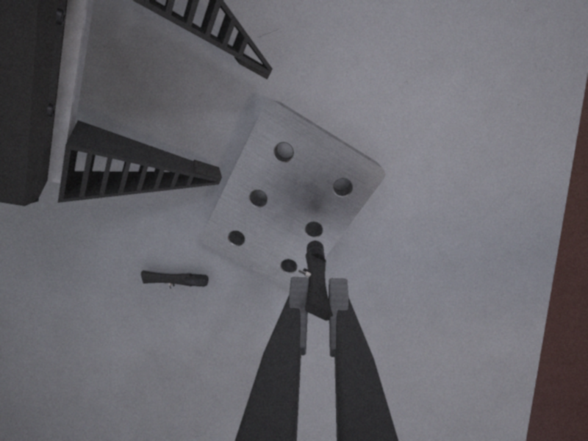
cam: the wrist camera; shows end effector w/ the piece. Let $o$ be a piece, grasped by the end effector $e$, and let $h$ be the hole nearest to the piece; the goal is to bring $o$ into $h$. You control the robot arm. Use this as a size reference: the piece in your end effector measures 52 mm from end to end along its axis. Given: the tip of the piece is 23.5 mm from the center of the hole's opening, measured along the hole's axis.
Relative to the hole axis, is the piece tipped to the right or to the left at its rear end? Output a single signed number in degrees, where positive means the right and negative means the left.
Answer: 3
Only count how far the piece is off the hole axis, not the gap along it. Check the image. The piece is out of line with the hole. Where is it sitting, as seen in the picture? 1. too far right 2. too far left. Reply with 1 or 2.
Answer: 1
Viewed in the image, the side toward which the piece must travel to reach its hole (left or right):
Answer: Left
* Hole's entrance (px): (313, 229)
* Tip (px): (315, 246)
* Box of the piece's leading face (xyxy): [307, 240, 322, 252]
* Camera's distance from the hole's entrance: 17.9 cm
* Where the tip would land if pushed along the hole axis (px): (315, 228)
